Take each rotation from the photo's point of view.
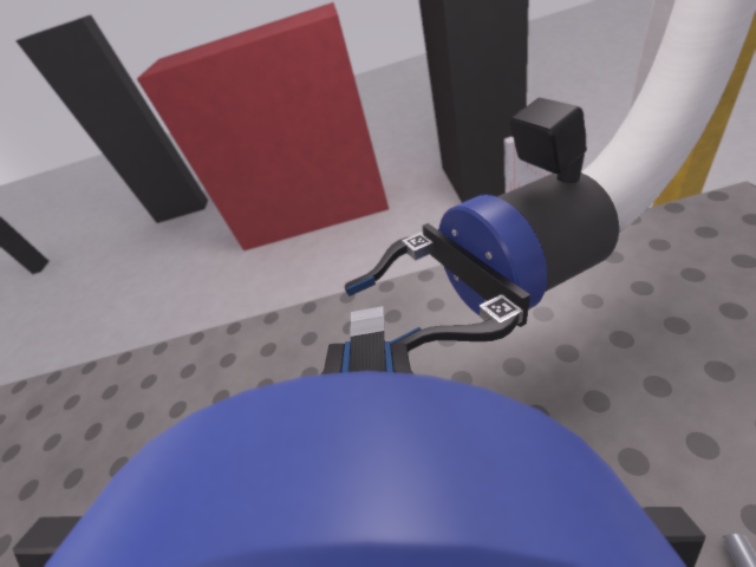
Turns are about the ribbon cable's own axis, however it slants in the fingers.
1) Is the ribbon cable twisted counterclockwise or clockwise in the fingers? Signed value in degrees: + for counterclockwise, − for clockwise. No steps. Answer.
19
